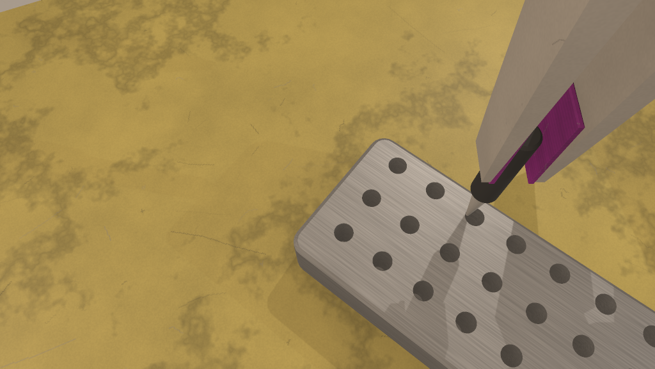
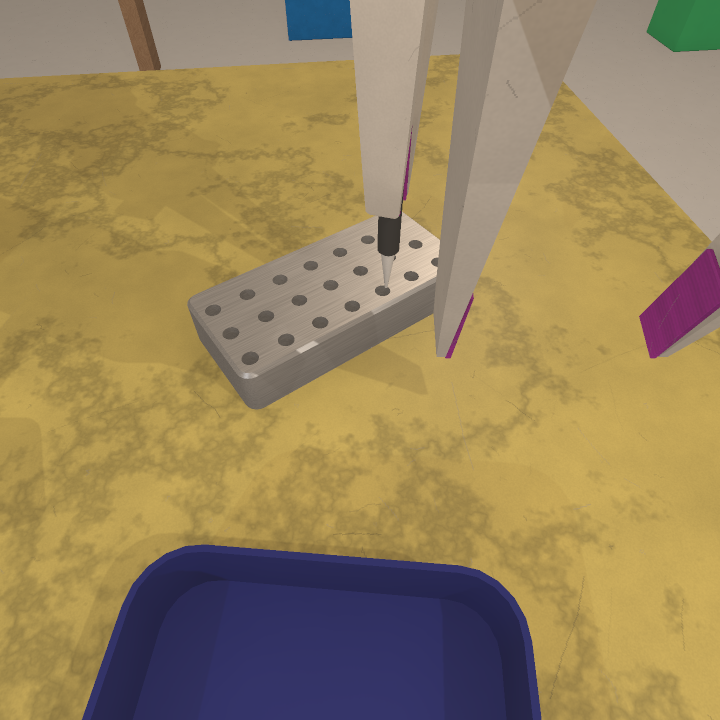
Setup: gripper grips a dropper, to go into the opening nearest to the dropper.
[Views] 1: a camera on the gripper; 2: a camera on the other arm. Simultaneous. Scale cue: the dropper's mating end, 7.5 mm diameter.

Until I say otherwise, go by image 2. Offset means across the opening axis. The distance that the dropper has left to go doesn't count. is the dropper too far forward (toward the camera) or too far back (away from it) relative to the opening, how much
too far back, 2.7 mm

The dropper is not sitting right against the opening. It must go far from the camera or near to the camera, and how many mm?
Near to the camera, by 2.7 mm.

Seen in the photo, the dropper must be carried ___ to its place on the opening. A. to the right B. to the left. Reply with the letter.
B
